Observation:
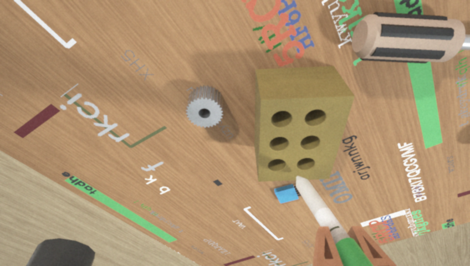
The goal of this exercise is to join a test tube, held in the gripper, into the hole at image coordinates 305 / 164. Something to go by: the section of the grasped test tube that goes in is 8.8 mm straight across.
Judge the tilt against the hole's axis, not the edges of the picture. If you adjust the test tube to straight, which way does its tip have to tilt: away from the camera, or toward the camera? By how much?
Toward the camera, 12 degrees
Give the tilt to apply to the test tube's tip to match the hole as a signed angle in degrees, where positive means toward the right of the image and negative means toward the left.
+13°
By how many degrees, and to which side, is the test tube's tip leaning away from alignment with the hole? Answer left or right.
13 degrees, left
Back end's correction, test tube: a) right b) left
b
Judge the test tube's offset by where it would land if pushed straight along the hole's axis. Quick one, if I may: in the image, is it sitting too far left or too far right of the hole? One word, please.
left
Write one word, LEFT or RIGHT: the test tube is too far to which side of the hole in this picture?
LEFT
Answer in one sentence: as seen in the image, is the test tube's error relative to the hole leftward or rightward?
Its error is leftward.
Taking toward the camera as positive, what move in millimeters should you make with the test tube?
5.3 mm
